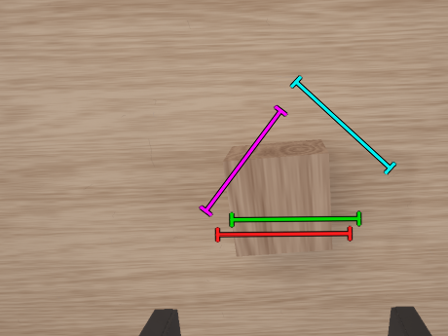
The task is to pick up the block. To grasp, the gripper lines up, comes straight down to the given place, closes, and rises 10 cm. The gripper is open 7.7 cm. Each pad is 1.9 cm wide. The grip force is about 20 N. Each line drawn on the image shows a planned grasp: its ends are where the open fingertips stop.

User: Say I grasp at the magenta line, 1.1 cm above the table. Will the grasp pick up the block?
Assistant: No.
